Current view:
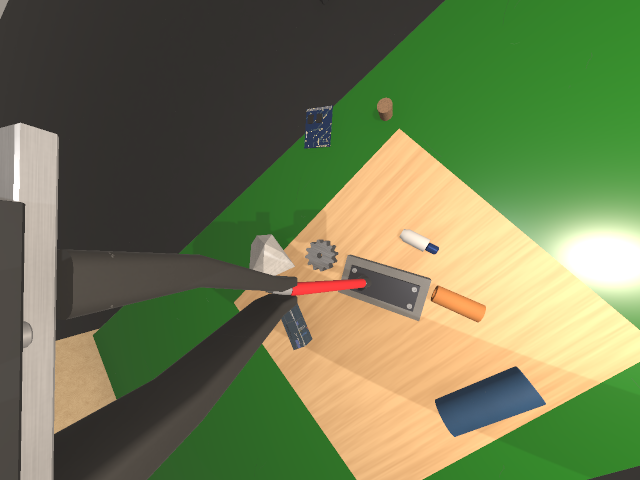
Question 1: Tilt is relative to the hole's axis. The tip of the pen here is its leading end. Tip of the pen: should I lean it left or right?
Left.
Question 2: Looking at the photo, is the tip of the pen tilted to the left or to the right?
To the right.
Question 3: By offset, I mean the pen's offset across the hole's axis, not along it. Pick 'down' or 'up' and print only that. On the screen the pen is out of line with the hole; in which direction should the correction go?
down
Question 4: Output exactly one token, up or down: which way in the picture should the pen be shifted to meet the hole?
down
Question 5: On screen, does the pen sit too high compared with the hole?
Yes
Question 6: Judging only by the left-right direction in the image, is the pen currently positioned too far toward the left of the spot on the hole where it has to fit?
No
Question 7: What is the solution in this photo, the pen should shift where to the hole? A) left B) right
A
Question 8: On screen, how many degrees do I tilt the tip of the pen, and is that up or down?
5.5°, up
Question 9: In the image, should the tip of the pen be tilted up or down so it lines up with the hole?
up
